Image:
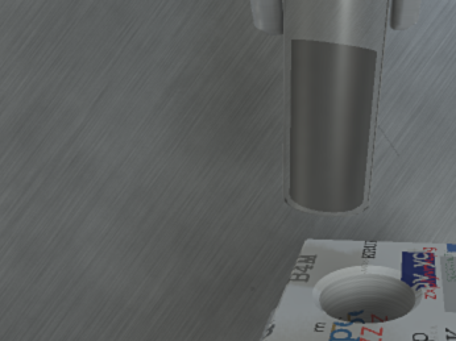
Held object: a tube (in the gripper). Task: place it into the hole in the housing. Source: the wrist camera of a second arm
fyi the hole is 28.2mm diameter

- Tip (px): (326, 203)
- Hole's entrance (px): (367, 291)
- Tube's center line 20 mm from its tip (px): (330, 131)
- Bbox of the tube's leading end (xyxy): [287, 190, 364, 217]
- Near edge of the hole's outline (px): (370, 319)
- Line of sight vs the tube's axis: 71°
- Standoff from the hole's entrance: 21 mm
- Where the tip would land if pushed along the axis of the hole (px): (330, 266)
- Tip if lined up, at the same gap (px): (366, 224)
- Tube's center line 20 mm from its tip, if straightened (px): (322, 131)

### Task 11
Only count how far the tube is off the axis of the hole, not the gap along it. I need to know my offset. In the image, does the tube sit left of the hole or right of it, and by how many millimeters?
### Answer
Left of it, 11 mm

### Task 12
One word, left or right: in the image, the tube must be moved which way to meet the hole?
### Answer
right

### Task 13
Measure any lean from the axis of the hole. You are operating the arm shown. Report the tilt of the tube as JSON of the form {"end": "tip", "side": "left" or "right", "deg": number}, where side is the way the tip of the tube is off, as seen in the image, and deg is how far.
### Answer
{"end": "tip", "side": "left", "deg": 6}

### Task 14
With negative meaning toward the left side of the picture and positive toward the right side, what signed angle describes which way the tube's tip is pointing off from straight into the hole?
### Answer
-6°

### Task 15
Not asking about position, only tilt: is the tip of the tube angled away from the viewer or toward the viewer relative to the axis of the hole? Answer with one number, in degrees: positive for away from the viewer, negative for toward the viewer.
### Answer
-2

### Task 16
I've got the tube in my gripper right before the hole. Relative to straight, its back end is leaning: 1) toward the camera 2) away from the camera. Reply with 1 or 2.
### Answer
2

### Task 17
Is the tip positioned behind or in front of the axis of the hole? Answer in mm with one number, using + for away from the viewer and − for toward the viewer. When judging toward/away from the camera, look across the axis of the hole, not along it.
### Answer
16
